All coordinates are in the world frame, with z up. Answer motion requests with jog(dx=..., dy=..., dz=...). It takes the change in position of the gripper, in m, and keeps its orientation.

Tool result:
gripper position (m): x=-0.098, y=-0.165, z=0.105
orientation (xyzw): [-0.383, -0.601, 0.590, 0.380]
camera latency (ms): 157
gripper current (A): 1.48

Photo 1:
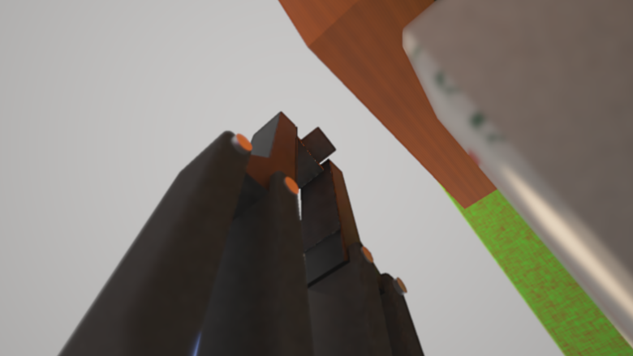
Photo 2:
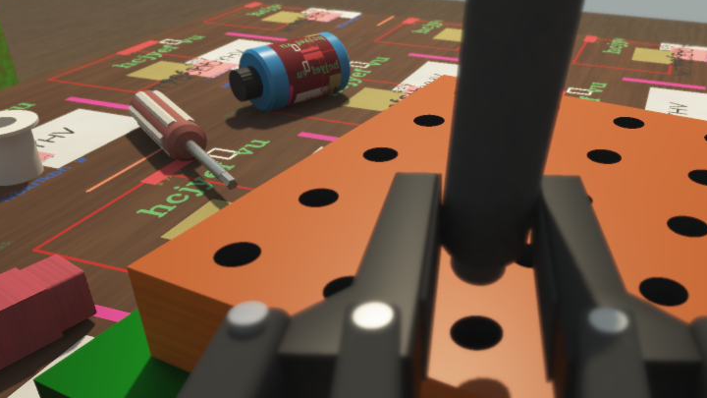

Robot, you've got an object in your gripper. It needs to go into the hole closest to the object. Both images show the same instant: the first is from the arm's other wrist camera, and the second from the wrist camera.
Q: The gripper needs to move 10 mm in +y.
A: jog(dx=0.000, dy=0.010, dz=0.000)
